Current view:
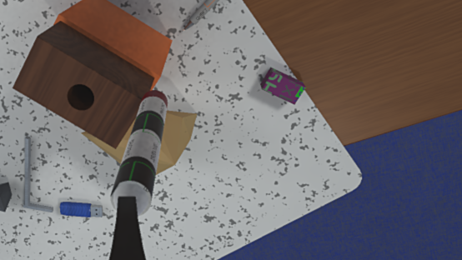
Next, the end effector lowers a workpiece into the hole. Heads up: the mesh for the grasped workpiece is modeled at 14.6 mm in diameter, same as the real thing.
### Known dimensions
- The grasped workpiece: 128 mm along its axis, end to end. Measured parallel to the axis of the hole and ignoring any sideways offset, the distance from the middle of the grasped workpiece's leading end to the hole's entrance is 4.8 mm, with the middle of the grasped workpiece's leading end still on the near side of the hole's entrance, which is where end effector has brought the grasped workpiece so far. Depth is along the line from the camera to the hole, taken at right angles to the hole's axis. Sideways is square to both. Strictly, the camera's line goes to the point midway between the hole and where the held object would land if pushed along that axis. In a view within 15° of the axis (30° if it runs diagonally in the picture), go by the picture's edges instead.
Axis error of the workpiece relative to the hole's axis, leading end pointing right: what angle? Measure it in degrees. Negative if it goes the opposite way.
-1
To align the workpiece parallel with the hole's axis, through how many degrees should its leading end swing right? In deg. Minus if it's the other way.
1
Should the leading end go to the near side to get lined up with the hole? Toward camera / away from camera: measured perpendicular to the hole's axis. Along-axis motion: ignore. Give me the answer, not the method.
No
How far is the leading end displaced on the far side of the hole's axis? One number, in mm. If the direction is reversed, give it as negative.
-21
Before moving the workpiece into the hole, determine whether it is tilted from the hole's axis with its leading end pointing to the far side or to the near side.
Far side
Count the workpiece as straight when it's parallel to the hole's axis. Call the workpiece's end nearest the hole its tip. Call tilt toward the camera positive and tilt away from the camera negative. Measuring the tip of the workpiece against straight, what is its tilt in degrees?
-2°
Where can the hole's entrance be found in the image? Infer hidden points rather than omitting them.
[80, 97]
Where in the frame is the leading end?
[154, 102]
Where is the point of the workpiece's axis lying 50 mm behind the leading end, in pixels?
[146, 135]
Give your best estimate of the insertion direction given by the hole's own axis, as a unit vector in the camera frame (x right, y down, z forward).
[0.16, -0.41, 0.90]
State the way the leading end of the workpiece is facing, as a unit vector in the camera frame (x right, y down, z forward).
[0.13, -0.39, 0.91]
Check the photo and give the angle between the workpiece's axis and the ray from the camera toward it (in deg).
19°
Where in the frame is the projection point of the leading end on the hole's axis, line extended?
[78, 100]
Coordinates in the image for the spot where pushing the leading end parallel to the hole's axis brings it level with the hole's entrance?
[155, 99]
